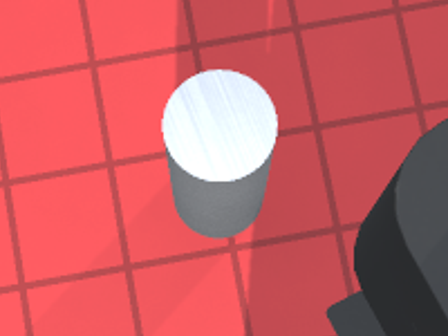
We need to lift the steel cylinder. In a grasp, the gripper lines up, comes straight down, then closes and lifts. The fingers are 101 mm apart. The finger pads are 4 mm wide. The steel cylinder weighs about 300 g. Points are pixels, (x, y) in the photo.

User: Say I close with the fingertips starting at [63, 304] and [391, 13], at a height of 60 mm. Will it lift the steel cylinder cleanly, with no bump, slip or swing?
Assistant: Yes.
